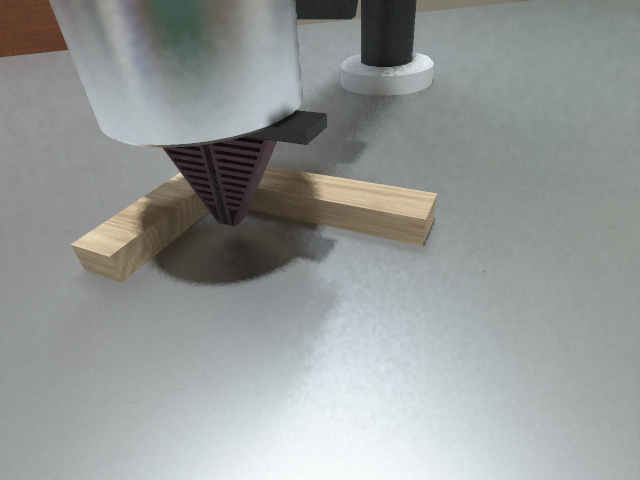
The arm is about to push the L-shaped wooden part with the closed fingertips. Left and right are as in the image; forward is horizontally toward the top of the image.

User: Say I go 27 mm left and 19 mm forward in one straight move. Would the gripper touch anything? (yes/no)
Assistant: yes
